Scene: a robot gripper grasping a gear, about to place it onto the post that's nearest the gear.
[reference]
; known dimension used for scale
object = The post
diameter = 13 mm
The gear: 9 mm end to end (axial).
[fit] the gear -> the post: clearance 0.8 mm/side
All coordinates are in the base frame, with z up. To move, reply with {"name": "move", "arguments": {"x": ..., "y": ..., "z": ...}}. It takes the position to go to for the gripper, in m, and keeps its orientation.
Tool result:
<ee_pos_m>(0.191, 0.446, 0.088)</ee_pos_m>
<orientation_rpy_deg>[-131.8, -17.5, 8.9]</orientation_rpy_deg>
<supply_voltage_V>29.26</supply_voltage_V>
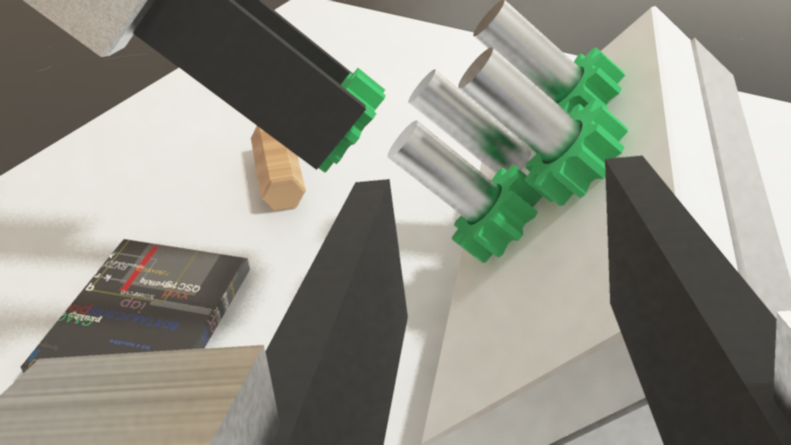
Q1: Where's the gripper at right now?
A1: (0.191, 0.446, 0.088)
